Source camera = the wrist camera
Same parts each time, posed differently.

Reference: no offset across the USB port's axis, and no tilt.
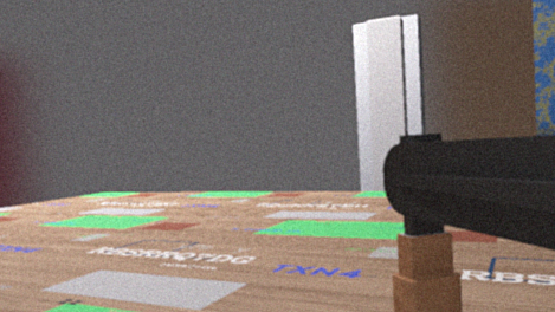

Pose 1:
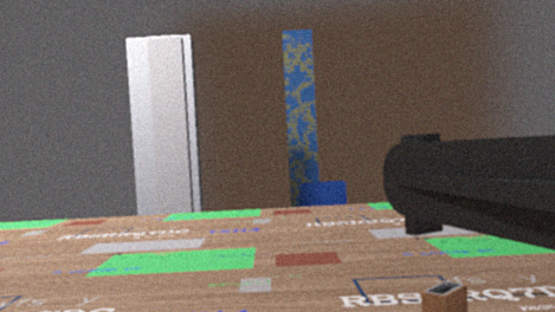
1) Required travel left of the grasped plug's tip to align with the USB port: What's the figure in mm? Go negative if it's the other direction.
-5.2

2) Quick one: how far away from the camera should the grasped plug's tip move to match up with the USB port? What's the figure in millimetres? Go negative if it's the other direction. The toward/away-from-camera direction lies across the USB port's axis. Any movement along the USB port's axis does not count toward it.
-2.9

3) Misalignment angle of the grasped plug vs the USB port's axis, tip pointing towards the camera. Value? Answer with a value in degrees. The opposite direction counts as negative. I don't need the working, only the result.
0

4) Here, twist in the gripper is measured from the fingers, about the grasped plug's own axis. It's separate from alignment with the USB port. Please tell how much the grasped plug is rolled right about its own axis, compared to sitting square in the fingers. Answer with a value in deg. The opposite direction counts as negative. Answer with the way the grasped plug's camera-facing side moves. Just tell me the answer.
11

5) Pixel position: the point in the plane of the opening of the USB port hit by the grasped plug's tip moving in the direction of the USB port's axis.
(426, 284)

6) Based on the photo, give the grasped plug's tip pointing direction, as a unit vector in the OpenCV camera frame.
[0.05, 1.00, 0.04]

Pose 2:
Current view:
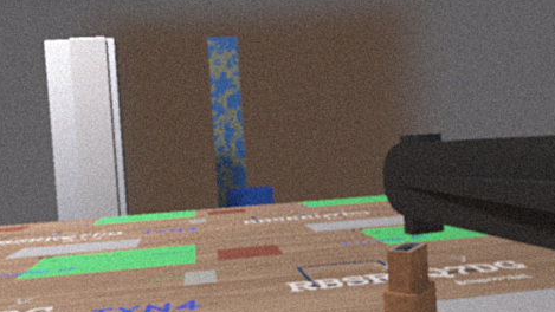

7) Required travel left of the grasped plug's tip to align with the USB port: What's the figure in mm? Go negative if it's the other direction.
5.5

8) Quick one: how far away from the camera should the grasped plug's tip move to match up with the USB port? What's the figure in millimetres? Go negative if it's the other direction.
1.9

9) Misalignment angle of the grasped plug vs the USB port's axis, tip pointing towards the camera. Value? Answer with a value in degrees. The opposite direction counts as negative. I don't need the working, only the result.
0

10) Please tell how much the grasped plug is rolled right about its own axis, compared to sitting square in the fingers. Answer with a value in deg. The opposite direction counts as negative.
3

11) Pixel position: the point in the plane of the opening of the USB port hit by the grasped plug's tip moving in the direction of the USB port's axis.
(425, 247)

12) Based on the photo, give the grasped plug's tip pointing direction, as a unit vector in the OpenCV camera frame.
[0.05, 1.00, 0.04]

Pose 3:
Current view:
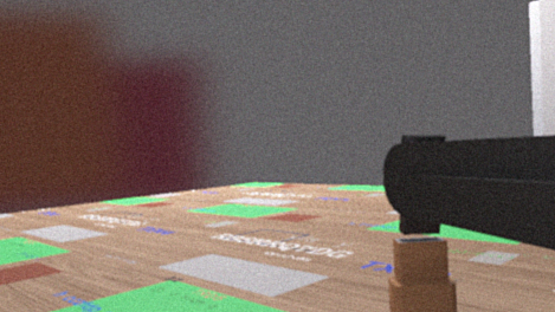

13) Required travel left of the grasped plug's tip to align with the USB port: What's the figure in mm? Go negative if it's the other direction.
0.0

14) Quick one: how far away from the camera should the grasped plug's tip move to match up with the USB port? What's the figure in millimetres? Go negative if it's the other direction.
-0.1

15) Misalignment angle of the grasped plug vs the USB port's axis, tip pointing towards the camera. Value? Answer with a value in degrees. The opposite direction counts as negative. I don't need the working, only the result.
-4

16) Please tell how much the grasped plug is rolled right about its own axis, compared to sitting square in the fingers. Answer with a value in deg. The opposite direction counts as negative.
-12

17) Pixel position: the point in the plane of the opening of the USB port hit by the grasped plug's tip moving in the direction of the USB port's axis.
(419, 239)

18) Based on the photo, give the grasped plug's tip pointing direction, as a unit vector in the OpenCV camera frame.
[0.00, 0.99, 0.13]

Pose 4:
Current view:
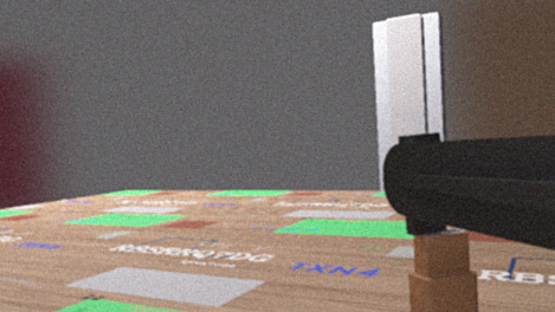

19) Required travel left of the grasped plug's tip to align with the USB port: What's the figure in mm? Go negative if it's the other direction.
-4.2

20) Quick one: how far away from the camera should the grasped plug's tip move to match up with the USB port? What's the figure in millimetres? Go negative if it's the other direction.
2.6

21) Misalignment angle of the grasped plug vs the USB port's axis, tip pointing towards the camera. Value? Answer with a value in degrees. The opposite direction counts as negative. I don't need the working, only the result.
-1

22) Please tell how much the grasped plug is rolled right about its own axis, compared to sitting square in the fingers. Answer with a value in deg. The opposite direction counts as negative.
0

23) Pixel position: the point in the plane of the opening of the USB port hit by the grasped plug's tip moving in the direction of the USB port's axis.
(426, 233)

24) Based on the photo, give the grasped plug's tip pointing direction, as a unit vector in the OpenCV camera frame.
[0.10, 0.99, 0.05]

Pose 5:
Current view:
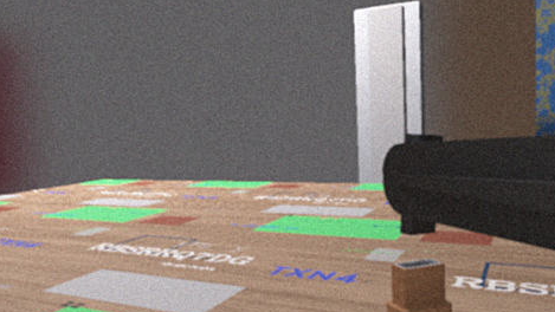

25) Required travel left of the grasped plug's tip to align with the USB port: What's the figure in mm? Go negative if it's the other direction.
0.2

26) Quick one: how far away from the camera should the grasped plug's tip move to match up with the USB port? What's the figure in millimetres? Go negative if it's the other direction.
4.3

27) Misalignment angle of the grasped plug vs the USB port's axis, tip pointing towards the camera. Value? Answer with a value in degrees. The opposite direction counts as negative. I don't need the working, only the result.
3

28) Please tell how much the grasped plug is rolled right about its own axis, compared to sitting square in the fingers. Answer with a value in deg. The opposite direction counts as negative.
17

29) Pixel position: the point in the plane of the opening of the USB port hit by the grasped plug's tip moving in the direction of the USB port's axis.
(418, 267)

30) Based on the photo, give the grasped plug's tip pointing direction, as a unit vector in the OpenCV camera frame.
[-0.04, 1.00, 0.05]

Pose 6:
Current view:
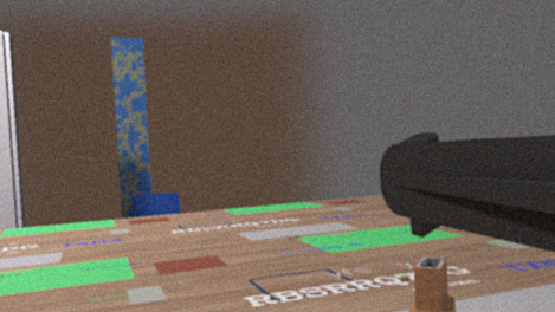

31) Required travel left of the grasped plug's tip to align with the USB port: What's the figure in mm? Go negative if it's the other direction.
-0.1

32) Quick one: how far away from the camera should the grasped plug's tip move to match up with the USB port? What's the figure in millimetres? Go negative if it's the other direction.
-8.3

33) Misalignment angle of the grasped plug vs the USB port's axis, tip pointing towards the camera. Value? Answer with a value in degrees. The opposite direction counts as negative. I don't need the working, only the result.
-19

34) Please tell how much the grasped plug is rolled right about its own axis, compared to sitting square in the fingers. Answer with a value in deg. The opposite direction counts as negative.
17

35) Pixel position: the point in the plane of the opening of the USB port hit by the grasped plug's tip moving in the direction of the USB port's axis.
(430, 256)

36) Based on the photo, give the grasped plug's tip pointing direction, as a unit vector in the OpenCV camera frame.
[0.21, 0.92, 0.32]

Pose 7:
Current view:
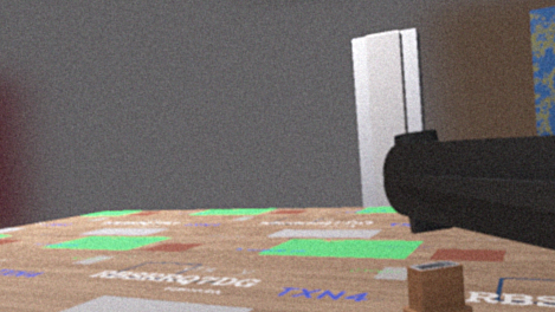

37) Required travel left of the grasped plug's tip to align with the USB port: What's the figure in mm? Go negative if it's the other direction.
0.0

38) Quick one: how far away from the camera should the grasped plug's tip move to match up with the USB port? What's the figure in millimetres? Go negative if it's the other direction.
0.1

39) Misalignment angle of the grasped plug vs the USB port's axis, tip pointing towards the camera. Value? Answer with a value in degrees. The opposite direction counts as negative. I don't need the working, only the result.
6

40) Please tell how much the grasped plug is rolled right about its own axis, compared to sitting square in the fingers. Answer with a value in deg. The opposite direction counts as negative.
-13

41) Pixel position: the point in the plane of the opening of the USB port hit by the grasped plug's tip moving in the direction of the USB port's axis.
(434, 265)

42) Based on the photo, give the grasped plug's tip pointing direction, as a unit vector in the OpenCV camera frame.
[0.14, 0.98, -0.11]
